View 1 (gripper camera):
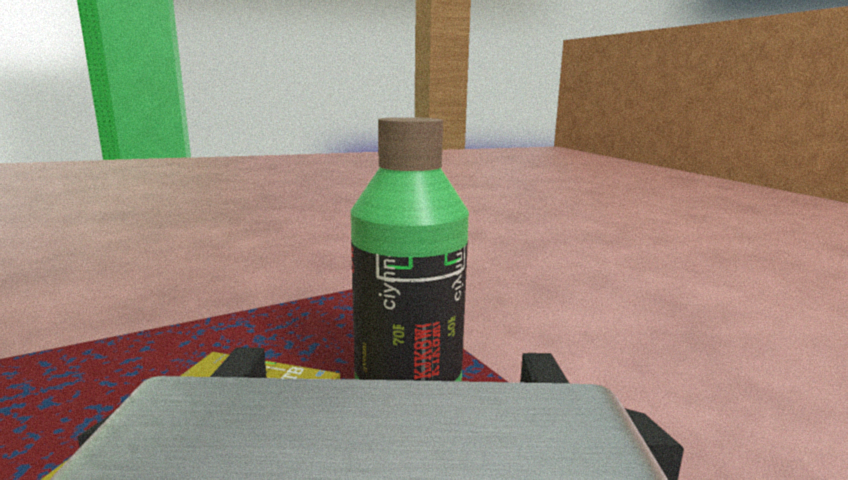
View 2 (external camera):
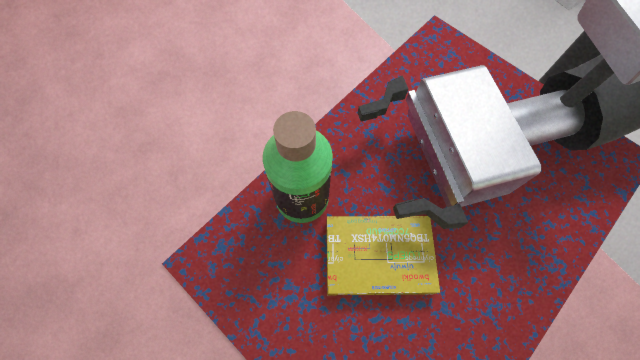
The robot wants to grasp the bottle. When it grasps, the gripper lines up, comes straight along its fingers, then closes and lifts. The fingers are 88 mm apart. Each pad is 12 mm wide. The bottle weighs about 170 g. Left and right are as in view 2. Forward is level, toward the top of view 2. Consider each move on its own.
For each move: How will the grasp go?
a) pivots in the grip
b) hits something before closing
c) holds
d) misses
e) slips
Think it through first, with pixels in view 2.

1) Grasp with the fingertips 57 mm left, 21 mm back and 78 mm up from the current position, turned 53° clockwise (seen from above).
Open fingertips: (265, 186) and (350, 92)
Their height above the table: 134 mm
Way in: clear.
The fingers overlap it by 2 mm from their tips.
They meet a corner or a slope.
That's too steep for friction to hold.
Answer: e

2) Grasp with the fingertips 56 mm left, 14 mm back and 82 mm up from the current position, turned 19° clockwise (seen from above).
Open fingertips: (306, 188) and (315, 70)
Their height above the table: 137 mm
Way in: clear.
The fingers overlap it by 3 mm from their tips.
They meet a corner or a slope.
That's too steep for friction to hold.
Answer: e

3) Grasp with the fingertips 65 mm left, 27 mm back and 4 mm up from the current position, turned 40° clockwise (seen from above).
Open fingertips: (278, 233) and (323, 144)
Their height above the table: 59 mm
Way in: clear.
The fingers overlap it by 20 mm from their tips.
Width at the pads: 50 mm
Once gripped, the pads press on it about 20° from head-on.
Weight: about 170 g
Center of mass: (299, 175)
The pads can hold that.
Answer: c
